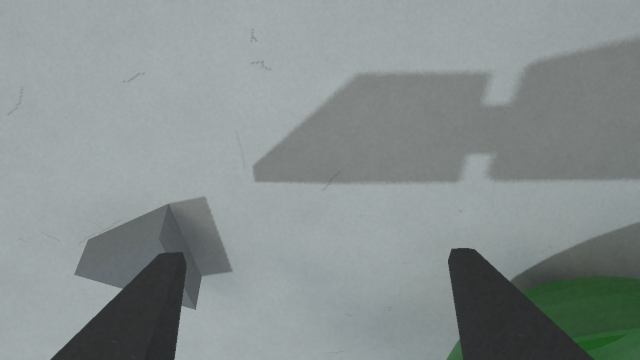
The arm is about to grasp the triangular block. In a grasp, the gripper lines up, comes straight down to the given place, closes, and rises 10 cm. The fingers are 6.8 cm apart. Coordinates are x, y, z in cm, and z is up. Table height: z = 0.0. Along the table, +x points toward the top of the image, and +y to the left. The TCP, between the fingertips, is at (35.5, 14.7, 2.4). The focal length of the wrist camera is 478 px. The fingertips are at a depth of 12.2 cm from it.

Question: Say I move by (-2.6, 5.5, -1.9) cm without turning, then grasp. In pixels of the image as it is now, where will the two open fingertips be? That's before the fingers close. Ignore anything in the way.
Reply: (40, 256) and (252, 253)

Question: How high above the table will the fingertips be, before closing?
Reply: 0.5 cm

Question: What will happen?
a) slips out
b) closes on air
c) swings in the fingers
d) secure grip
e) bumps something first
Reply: d
